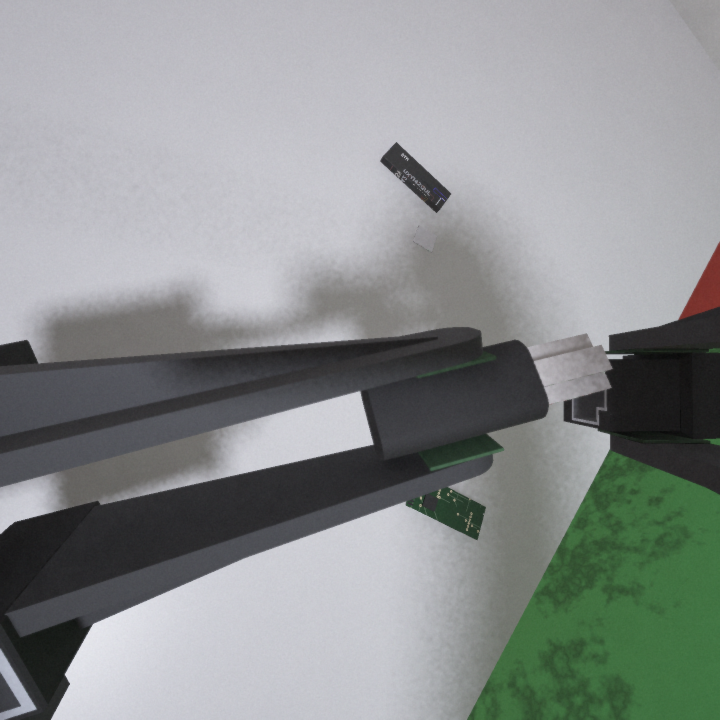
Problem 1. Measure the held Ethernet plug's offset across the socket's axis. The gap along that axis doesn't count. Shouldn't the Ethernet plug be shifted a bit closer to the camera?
No
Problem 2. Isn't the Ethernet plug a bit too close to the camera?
Yes
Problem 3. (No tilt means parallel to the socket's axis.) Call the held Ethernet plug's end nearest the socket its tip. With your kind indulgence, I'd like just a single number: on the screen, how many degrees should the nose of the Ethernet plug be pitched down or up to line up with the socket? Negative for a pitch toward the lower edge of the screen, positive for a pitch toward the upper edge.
-13°
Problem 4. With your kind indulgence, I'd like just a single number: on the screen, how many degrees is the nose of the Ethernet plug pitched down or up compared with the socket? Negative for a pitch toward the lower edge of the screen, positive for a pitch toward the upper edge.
+13°
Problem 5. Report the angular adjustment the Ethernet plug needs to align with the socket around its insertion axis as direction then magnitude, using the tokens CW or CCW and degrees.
CW 16
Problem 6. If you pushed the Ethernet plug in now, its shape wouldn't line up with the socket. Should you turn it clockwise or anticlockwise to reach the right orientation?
Turn it clockwise.
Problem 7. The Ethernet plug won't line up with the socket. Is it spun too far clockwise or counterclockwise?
It's spun 16° too far counterclockwise.
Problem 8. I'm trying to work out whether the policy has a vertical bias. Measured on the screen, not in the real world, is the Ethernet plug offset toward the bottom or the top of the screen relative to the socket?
Top
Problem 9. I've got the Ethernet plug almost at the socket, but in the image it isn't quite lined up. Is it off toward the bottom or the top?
top
